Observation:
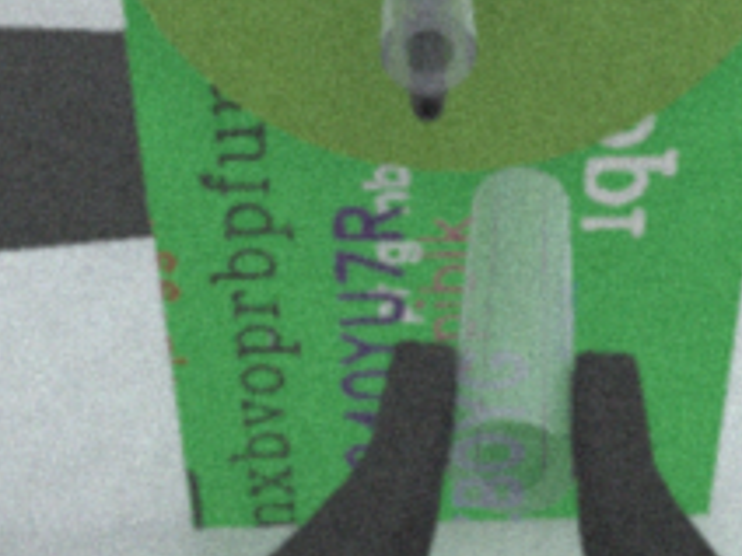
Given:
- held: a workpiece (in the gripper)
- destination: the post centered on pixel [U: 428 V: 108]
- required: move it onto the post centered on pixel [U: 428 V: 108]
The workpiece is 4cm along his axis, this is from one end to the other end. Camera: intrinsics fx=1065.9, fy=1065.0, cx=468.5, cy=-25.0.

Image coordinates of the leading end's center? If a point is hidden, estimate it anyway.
(520, 205)
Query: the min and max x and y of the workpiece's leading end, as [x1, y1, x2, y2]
[473, 166, 568, 244]
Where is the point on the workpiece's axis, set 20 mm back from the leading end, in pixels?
(516, 317)
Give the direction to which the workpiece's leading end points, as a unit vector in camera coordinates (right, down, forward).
[0.07, -0.41, 0.91]
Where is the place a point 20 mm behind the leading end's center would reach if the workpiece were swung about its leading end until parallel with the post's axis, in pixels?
(536, 318)
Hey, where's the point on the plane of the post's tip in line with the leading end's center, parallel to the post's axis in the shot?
(506, 108)
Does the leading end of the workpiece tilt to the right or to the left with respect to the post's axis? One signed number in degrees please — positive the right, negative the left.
+6
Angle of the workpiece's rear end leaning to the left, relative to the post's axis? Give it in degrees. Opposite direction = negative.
+6
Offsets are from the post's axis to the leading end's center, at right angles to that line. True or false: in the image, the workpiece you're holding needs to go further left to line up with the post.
True
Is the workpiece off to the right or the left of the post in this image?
The right
